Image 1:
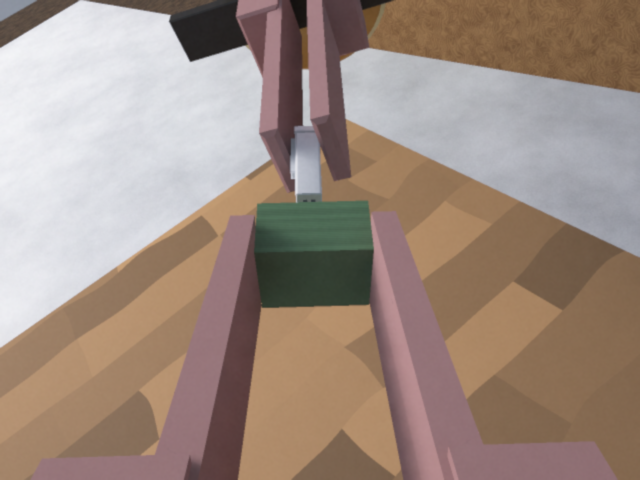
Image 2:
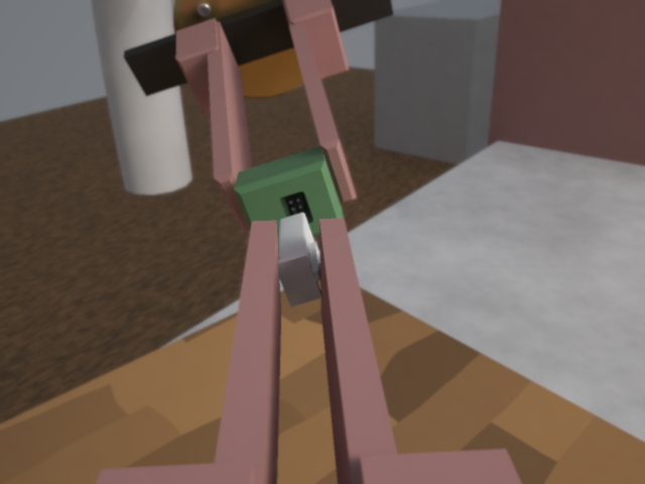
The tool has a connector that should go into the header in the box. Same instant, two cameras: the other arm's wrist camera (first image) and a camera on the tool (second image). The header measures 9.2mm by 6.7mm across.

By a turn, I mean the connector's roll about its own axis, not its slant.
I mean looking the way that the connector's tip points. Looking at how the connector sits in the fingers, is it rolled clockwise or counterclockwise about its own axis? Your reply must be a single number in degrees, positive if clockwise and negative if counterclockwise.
-16
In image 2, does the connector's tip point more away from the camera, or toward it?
Away
